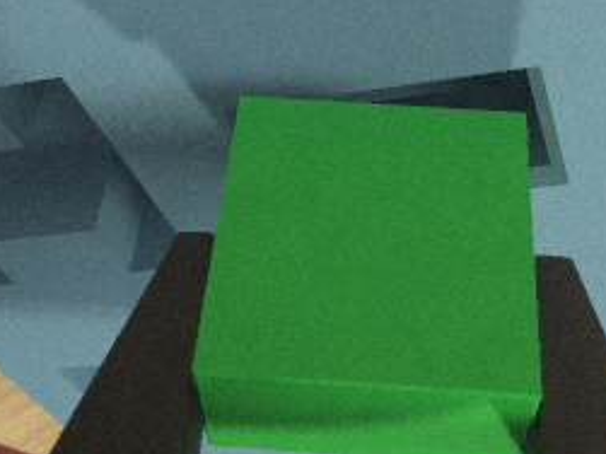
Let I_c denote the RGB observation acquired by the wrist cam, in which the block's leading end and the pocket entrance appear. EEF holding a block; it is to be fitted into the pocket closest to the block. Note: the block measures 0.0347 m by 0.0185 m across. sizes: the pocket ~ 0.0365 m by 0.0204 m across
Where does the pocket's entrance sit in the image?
(400, 148)

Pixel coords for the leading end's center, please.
(379, 147)

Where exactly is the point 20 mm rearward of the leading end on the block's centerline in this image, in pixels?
(371, 286)

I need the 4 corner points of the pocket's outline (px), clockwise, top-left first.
(242, 118), (526, 79), (552, 177), (293, 206)

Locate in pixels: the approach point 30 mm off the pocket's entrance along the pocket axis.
(390, 361)

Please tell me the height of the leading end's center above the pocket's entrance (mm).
2.3

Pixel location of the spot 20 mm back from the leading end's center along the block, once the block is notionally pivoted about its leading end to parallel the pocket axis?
(371, 286)

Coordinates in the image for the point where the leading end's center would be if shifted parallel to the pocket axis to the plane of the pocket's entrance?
(380, 133)

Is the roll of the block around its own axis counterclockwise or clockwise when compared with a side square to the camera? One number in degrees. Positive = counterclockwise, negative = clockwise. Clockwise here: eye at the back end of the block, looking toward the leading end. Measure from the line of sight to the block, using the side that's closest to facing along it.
0

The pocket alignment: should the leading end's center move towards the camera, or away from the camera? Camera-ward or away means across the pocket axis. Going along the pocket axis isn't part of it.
away

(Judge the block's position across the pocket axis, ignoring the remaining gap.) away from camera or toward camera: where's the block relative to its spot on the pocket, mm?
toward camera, 2.8 mm

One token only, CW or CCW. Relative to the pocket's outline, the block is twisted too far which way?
CW
